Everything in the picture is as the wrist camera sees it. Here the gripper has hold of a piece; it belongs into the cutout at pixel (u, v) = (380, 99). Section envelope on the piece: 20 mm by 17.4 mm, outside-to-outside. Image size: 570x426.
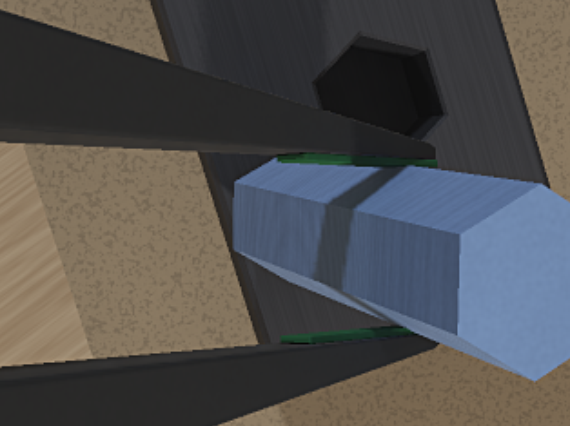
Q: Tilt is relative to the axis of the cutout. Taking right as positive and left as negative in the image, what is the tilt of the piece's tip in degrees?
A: -12°
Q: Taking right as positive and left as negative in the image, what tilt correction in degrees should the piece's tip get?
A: 12°
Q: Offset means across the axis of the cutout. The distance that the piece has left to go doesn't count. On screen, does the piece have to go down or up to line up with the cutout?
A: Up
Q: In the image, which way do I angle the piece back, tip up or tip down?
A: Tip down
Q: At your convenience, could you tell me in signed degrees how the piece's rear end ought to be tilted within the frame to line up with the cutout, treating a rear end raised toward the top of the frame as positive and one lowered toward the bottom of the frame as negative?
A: +2°
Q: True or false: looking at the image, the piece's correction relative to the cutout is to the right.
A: True
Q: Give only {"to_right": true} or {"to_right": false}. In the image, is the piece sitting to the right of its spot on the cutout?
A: {"to_right": false}
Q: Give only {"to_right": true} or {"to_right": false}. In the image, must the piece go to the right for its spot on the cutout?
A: {"to_right": true}
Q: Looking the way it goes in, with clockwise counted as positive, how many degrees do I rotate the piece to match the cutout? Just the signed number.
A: -18
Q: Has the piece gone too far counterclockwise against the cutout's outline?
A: No
